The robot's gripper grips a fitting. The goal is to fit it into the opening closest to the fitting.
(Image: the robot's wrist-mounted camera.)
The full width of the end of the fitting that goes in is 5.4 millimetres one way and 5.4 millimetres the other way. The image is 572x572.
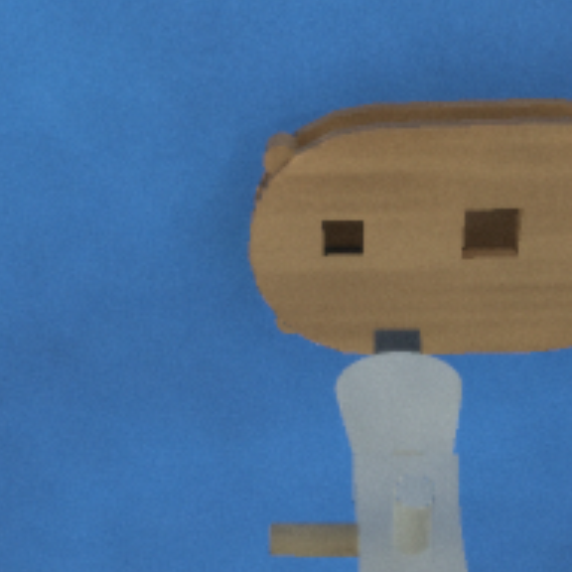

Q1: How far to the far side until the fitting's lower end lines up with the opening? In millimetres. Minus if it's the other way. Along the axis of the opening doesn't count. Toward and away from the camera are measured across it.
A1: -2
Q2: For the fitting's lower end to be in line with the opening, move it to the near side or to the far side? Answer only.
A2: Near side
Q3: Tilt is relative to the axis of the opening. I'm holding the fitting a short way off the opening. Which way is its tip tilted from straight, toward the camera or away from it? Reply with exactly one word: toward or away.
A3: toward
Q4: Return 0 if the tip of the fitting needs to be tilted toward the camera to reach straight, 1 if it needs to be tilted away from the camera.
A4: 1
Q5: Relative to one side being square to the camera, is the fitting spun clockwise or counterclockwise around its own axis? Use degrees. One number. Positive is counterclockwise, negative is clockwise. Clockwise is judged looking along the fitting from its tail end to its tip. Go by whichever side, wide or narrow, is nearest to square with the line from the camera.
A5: -5
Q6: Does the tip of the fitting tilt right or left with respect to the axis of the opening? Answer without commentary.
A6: Right
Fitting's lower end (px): [395, 344]
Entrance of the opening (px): [342, 238]
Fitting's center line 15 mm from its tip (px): [402, 446]
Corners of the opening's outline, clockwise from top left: [322, 221], [362, 219], [363, 254], [323, 255]
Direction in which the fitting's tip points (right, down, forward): [0.03, -0.62, 0.78]
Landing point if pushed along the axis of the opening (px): [384, 245]
